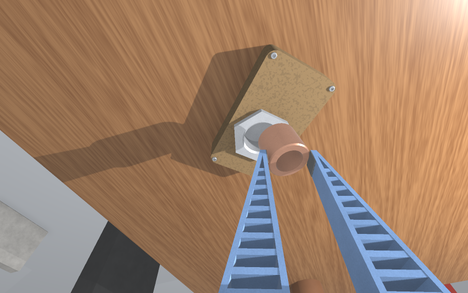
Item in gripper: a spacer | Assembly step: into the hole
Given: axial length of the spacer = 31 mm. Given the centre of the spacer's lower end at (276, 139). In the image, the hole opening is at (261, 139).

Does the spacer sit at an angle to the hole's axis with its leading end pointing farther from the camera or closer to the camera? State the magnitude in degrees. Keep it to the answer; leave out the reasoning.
6.3 degrees closer

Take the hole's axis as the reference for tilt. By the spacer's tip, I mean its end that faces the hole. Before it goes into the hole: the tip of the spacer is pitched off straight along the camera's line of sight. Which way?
Toward the lens

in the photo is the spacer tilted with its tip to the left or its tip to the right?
left

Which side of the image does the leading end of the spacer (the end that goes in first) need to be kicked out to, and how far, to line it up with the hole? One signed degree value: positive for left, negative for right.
-8.2°

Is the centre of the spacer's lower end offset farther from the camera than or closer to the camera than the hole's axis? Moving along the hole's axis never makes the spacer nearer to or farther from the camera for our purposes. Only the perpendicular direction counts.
Closer

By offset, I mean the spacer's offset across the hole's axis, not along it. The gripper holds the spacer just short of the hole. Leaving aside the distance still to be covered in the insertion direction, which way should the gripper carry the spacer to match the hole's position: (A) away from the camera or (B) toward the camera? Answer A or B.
A
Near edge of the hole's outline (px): (256, 124)
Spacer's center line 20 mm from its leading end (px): (284, 153)
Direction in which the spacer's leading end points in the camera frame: [-0.21, -0.61, 0.76]
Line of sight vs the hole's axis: 34.3 degrees
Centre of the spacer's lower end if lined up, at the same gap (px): (264, 152)
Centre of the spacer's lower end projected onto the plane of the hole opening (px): (272, 126)
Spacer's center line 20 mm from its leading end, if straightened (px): (281, 152)
